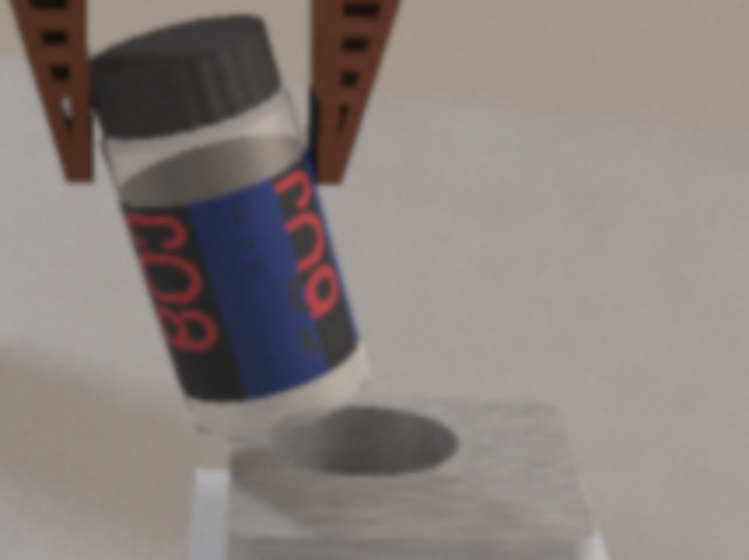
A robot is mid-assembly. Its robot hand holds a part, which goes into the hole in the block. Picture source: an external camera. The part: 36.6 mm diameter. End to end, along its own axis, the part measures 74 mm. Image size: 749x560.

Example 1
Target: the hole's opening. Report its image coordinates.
[362, 439]

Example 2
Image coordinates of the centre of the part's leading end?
[282, 402]

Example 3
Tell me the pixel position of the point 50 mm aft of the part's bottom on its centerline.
[210, 166]

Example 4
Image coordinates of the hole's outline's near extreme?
[363, 476]

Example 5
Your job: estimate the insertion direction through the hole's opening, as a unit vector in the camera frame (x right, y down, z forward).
[-0.07, 0.91, 0.40]

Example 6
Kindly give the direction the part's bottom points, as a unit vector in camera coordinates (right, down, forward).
[0.21, 0.86, 0.46]

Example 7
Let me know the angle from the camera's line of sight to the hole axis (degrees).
69°

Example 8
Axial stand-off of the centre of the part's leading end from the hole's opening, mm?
11.1 mm

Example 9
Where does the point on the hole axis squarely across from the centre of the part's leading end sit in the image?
[363, 389]

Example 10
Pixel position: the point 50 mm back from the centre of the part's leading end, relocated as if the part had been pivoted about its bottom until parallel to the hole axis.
[285, 156]

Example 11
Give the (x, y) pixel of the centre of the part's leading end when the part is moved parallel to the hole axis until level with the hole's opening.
[281, 454]

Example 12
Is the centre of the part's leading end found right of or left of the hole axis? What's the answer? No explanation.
Left

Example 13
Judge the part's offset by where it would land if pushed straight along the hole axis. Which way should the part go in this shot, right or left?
It should go right.

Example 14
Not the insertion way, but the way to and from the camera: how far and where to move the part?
9.3 mm farther from the camera

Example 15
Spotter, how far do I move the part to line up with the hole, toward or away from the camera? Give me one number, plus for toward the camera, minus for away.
-9.3 mm

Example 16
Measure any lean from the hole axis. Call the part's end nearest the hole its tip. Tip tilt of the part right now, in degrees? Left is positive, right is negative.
-16°

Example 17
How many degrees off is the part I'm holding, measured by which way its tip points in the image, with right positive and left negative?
16°
